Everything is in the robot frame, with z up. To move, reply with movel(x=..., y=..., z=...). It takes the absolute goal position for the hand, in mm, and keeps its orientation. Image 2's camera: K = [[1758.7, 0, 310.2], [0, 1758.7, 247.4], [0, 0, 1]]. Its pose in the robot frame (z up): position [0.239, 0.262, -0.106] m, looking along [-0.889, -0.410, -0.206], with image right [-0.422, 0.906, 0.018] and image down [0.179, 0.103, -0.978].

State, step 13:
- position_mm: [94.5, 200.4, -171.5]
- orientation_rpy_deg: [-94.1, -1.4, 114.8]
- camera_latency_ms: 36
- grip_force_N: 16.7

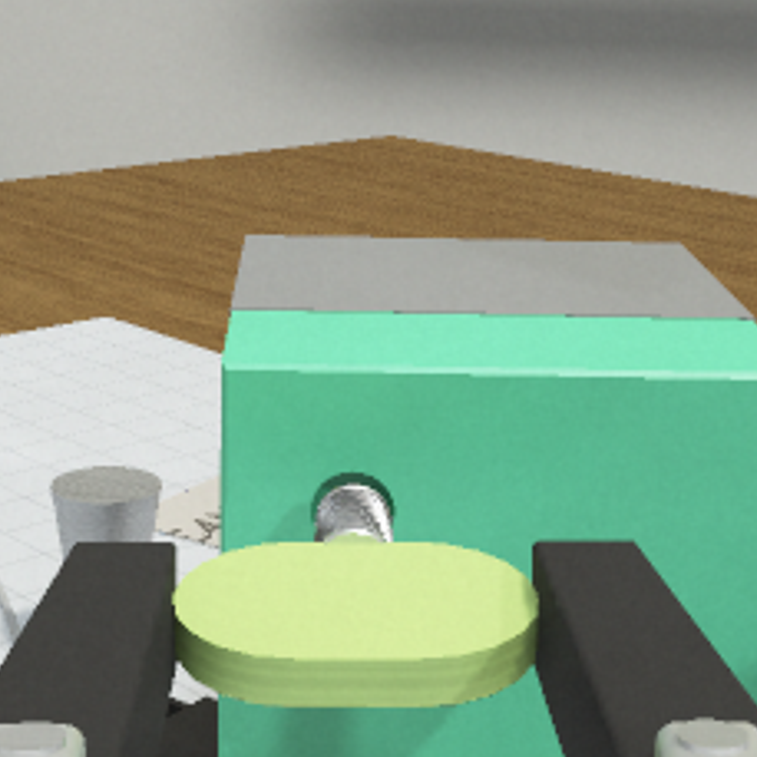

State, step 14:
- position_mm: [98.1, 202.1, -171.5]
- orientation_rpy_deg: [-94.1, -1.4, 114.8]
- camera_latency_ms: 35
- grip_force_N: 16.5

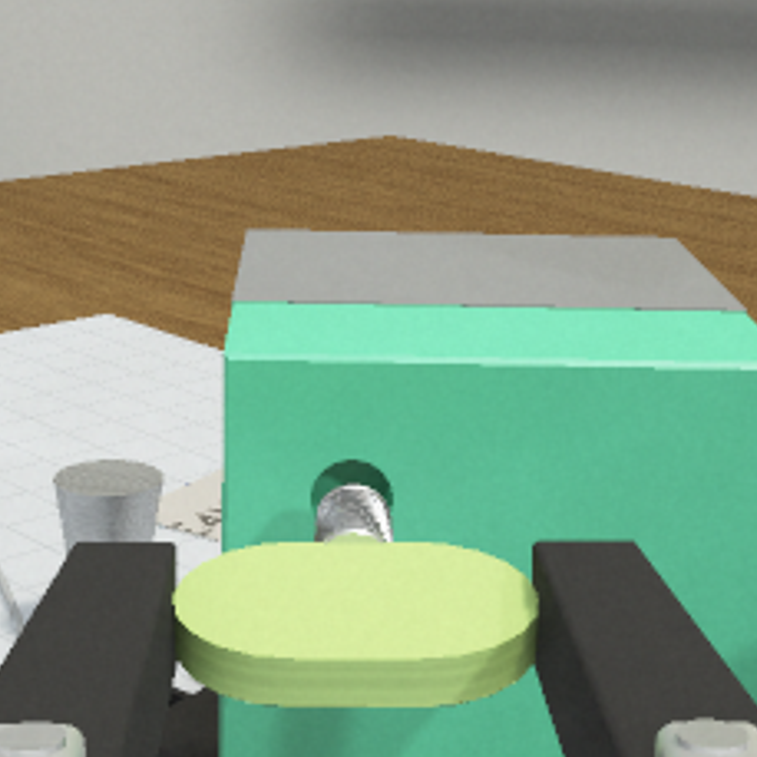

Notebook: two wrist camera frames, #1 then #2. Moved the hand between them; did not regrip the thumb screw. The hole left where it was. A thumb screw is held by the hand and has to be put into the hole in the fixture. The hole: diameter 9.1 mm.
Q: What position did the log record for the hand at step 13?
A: [94.5, 200.4, -171.5]
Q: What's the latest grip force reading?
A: 16.5 N
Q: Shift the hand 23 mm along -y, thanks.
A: movel(x=98.1, y=179.1, z=-171.5)
